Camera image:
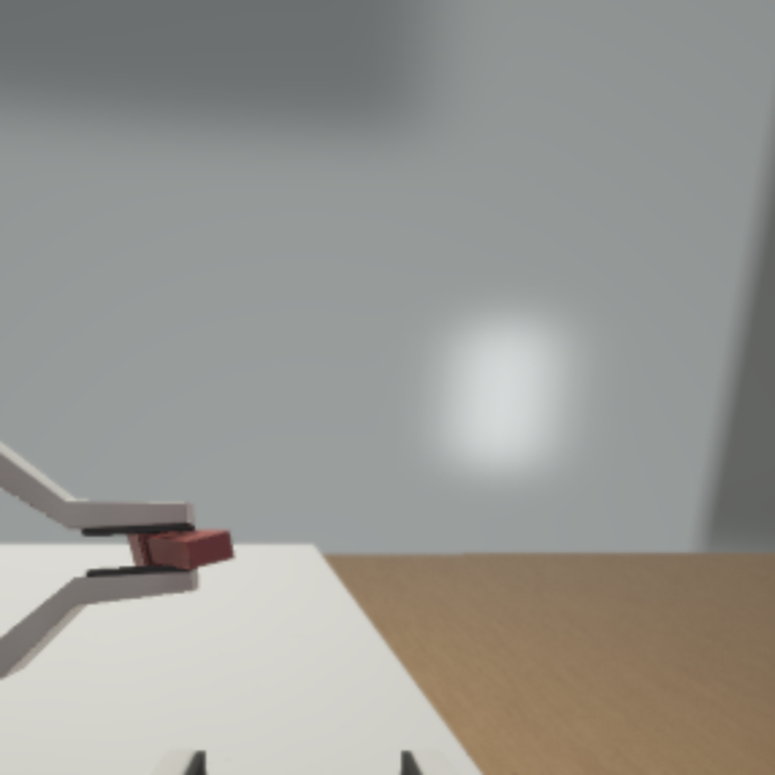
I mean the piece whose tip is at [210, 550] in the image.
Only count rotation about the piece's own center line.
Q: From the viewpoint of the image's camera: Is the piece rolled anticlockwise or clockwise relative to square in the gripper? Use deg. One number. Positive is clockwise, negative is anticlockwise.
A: -10.1
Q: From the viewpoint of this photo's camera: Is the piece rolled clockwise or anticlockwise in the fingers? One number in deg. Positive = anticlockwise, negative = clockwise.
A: 10.1
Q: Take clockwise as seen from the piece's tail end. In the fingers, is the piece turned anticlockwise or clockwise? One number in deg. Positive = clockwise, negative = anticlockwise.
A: 10.1
